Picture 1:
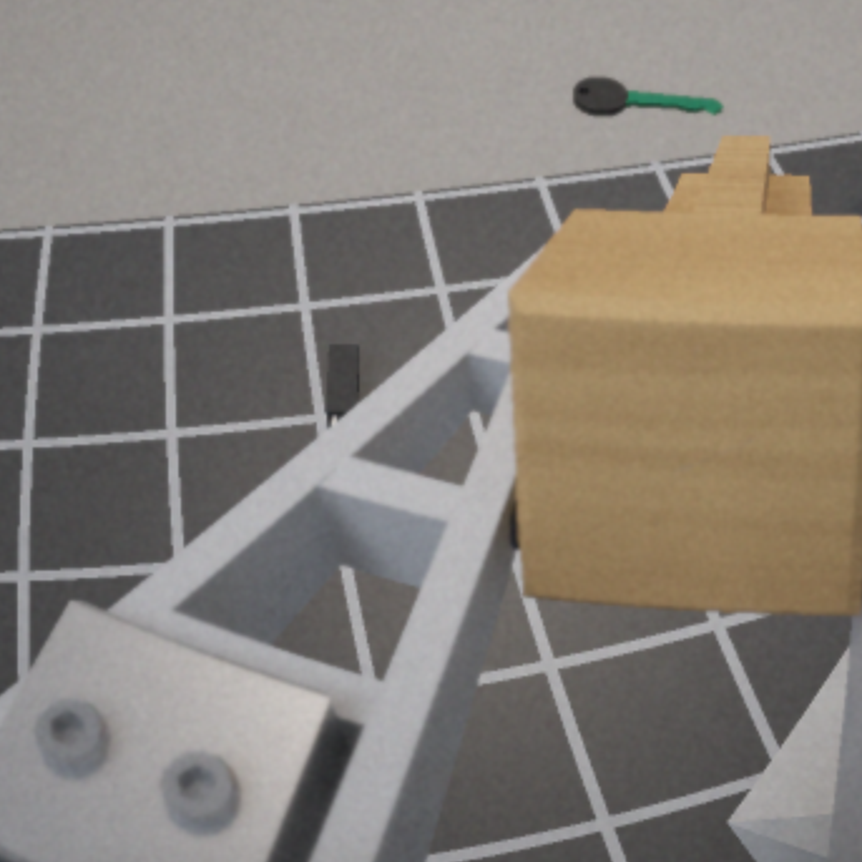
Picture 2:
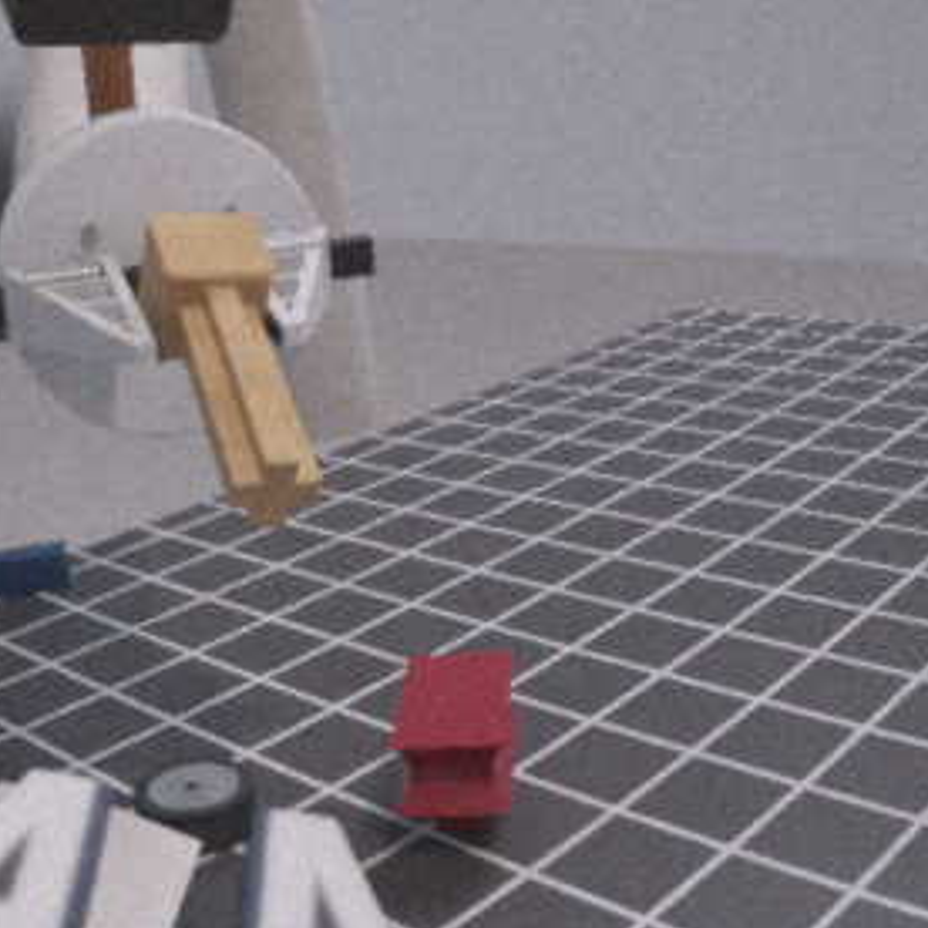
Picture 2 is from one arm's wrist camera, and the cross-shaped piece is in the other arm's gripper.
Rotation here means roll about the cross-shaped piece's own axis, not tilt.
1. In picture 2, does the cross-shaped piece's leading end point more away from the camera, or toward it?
Toward
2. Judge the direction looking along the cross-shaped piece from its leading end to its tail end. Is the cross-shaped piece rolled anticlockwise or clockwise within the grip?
Clockwise
